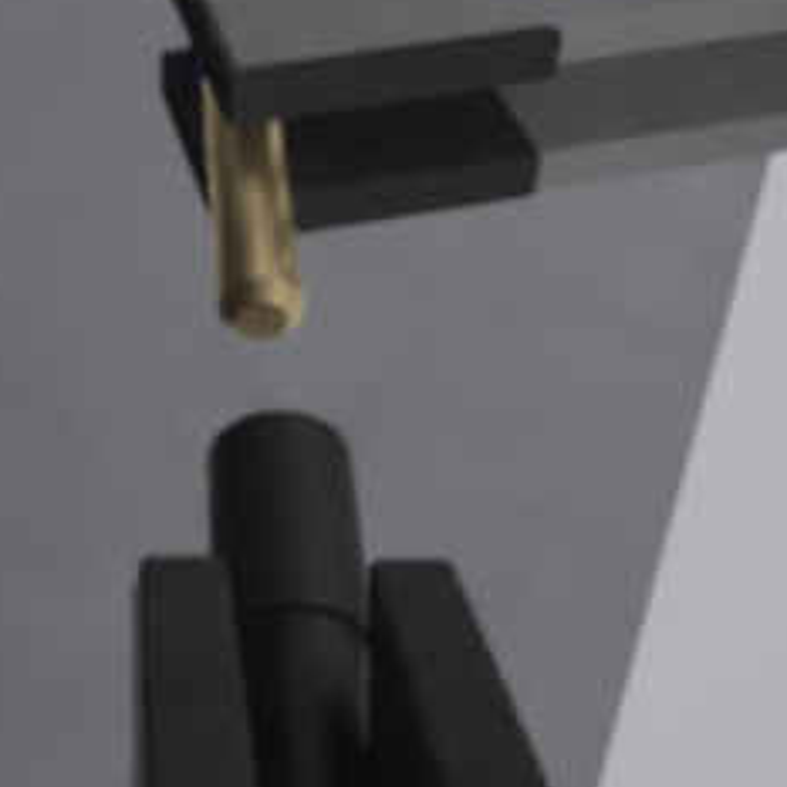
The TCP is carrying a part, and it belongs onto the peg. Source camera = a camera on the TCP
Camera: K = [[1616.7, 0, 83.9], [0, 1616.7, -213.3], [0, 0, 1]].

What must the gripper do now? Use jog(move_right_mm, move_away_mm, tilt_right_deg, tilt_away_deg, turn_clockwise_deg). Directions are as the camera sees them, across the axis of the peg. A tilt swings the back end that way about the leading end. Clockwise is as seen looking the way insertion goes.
jog(-0.3, -3.9, 1, 2, 0)
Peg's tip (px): [262, 321]
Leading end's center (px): [278, 458]
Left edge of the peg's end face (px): [236, 323]
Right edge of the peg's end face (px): [288, 319]
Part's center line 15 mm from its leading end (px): [293, 635]
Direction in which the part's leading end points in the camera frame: [0.04, -0.46, 0.89]
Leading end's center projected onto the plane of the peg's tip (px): [268, 353]
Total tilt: 2.4°
